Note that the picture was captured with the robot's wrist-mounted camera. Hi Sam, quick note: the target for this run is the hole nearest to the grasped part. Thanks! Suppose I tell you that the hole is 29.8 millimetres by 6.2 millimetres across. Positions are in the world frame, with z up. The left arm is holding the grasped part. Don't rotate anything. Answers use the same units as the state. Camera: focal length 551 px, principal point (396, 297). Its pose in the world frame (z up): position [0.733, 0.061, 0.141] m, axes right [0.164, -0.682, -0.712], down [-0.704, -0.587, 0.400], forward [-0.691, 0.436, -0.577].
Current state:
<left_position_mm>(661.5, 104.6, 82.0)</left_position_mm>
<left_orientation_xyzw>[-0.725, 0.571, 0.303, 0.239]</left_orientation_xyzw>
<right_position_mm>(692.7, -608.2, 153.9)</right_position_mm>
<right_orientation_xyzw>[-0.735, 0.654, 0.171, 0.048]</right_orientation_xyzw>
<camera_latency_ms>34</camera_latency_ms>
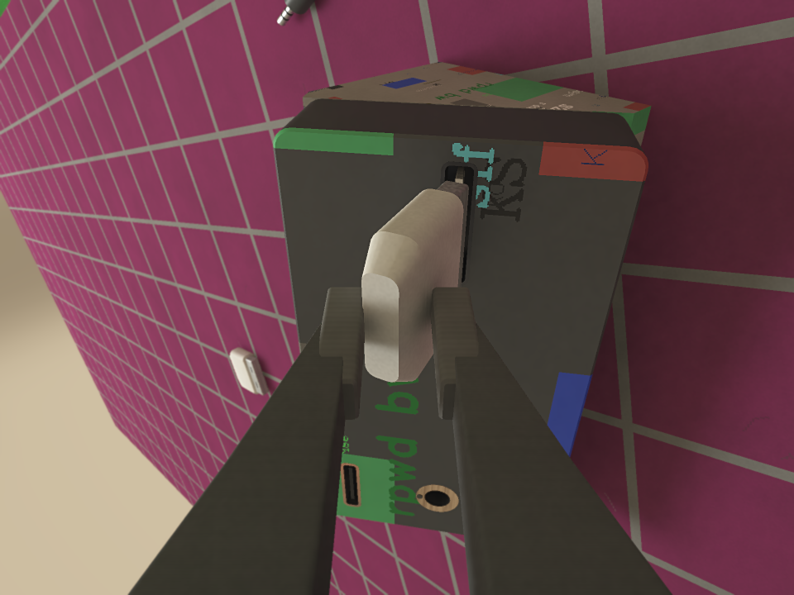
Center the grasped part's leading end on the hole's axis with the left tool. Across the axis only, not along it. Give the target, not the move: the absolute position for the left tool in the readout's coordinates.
(661.7, 104.7, 82.0)
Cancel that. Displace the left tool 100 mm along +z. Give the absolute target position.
(661.5, 104.6, 182.0)
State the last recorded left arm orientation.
[-0.725, 0.571, 0.303, 0.239]
